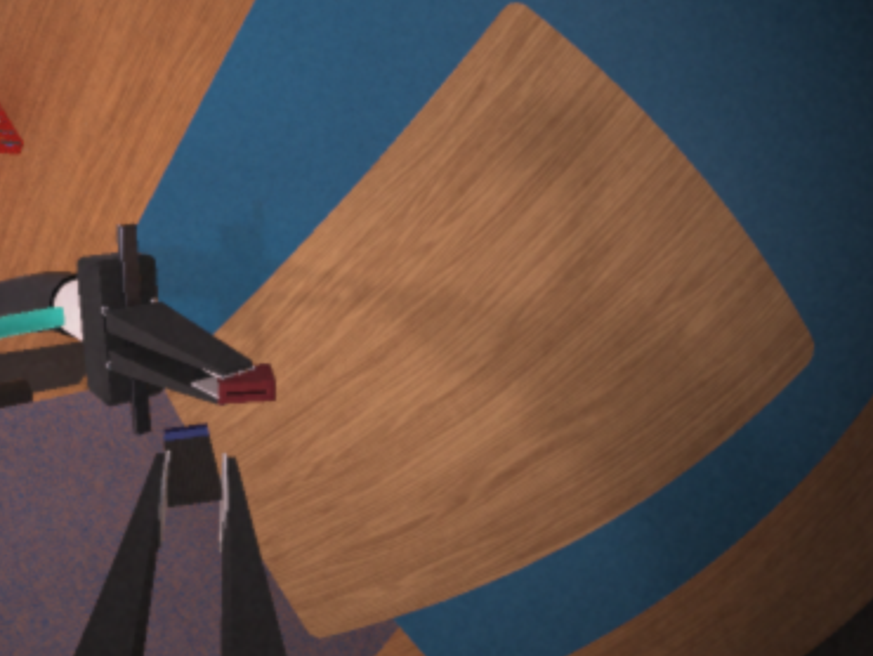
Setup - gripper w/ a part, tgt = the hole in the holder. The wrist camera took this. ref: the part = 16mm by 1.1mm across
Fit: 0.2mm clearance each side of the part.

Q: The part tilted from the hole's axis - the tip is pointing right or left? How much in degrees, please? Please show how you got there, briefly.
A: Tip at (185, 427)
50 mm back along its center line: (195, 498)
If it were straight, that would be at (176, 503)
The difference has a component of 19.1 px right
At about 3.57 px/mm, that's 19.1 / 3.57 = 5.4 mm
Its back end leans asin(5.4 / 50) = 6° that way, so its tip points left
Answer: left, 6°

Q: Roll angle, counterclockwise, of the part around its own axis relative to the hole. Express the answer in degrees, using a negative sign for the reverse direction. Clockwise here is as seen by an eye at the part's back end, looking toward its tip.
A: 4

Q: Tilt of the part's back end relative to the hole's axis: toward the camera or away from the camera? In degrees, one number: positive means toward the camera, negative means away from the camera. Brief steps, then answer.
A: Tip at (185, 427)
50 mm back along its center line: (195, 498)
If it were straight, that would be at (176, 503)
The difference has a component of 4.3 px toward the camera
At about 2.8 px/mm, that's 4.3 / 2.8 = 1.5 mm
Its back end leans asin(1.5 / 50) = 2° that way, so its tip points away from the camera
Answer: 2
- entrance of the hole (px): (247, 393)
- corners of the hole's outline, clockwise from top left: (227, 392), (266, 390), (266, 393), (227, 395)
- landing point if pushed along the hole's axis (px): (188, 396)
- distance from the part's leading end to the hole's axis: 24.4 mm
